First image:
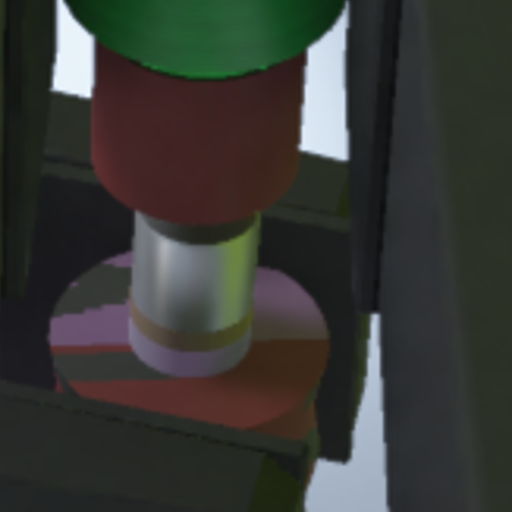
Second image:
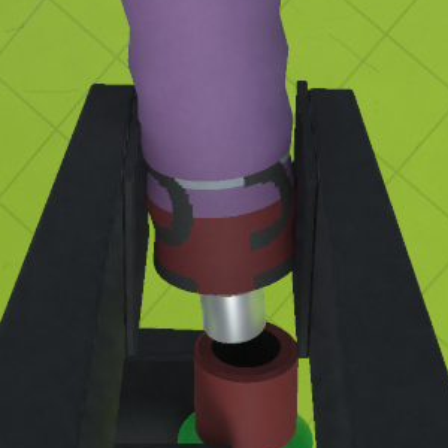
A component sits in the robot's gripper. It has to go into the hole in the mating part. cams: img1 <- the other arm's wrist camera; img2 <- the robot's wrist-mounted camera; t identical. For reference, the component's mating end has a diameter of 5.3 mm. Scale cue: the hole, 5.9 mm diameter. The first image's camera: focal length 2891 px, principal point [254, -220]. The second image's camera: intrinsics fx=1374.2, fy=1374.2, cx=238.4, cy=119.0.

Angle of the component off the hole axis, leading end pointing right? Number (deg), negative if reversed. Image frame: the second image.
5

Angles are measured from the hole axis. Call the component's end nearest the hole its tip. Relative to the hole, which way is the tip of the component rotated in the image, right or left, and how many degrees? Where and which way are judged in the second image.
Right, 5 degrees

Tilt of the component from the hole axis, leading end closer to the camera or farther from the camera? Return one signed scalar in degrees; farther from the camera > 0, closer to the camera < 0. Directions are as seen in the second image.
0

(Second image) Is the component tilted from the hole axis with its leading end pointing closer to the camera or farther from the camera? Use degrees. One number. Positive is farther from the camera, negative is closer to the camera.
0

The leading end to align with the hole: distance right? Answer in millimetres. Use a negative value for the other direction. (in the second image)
1.0

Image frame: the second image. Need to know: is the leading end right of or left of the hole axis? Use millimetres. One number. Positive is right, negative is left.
-1.0

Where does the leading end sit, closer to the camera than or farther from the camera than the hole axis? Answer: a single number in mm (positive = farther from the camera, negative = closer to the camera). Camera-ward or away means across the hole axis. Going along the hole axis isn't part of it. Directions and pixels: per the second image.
0.5

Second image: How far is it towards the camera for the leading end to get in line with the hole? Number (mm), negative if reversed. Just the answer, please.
0.5

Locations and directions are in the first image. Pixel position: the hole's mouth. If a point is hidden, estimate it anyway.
[194, 158]

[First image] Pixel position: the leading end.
[198, 207]

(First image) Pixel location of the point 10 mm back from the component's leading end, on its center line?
[186, 384]

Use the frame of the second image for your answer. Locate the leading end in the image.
[234, 325]

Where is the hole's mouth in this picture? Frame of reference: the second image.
[246, 346]

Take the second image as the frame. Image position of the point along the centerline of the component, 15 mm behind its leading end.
[219, 169]

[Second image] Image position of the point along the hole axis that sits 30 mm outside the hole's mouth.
[248, 16]

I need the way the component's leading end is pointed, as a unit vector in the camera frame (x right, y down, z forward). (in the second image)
[0.08, 0.89, 0.44]

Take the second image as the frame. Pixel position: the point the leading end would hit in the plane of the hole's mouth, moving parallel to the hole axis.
[234, 343]

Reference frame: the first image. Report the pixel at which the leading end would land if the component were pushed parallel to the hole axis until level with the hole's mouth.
[200, 175]
